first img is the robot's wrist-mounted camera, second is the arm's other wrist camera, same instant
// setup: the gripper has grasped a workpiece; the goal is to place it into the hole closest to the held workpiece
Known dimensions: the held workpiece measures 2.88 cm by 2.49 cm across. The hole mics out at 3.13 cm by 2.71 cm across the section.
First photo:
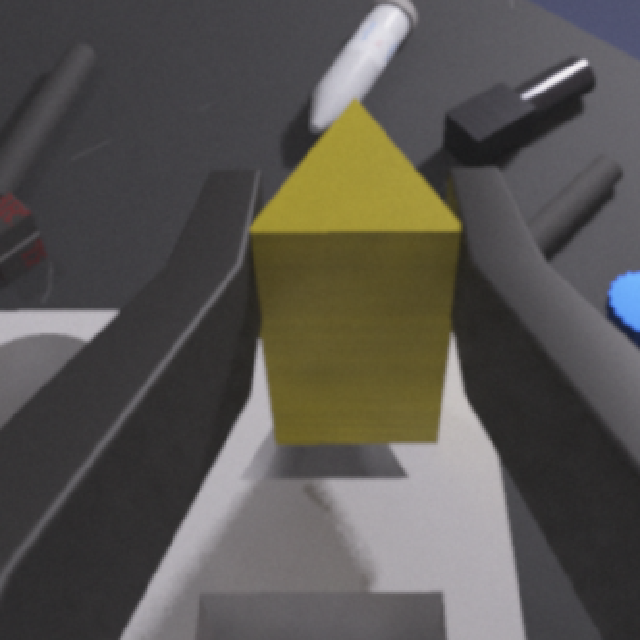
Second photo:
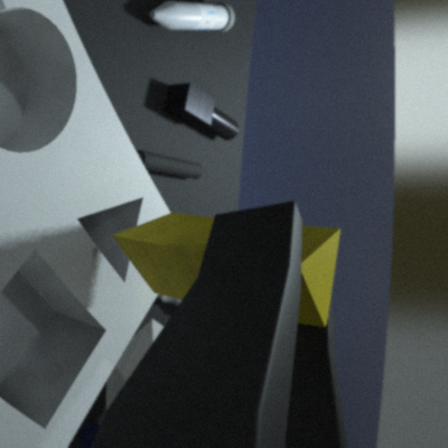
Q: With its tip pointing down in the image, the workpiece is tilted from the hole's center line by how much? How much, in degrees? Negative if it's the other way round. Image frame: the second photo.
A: -1
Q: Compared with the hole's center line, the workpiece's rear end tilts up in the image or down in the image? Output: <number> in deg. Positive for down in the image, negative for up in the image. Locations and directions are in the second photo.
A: +1
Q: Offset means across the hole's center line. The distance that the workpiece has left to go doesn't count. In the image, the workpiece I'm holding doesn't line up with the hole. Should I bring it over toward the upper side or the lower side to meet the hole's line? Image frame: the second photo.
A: upper
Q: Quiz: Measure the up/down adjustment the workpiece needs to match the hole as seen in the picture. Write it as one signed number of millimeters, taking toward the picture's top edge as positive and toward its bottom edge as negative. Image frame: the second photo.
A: +2.9 mm
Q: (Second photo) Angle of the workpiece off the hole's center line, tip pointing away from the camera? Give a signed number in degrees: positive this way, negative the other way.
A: 0
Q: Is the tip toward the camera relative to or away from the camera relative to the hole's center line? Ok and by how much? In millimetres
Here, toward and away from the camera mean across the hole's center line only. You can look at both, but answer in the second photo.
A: 5.2 mm away
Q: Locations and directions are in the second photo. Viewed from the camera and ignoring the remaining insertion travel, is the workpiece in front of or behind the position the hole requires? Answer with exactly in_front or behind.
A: behind
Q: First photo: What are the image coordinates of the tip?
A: (355, 397)
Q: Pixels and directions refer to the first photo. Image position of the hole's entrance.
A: (325, 428)
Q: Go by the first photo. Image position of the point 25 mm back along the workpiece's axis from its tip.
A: (355, 324)
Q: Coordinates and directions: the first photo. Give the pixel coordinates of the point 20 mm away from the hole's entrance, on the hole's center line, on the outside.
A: (321, 373)
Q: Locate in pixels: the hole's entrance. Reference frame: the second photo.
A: (116, 233)
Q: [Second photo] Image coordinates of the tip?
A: (147, 247)
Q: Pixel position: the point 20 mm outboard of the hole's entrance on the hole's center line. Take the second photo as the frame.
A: (161, 240)
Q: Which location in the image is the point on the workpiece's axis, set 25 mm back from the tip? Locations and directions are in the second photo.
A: (208, 258)
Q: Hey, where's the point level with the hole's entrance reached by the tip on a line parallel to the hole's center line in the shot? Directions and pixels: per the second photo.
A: (125, 243)
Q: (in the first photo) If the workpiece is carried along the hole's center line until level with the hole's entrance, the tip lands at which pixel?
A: (355, 423)
